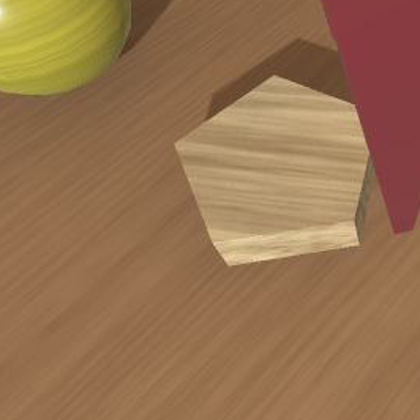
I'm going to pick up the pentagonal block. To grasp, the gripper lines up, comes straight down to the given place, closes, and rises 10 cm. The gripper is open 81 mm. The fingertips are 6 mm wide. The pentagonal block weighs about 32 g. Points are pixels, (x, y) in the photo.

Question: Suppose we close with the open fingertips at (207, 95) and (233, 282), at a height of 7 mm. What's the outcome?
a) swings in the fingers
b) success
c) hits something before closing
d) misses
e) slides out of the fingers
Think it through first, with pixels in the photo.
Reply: Way in: clear.
The fingers overlap it by 9 mm from their tips.
Width at the pads: 49 mm
Once gripped, the pads press on it about 20° from head-on.
Weight: about 32 g
Center of mass: (284, 168), 23 mm horizontally from the middle of where it's gripped
The pads can hold that.
Answer: b
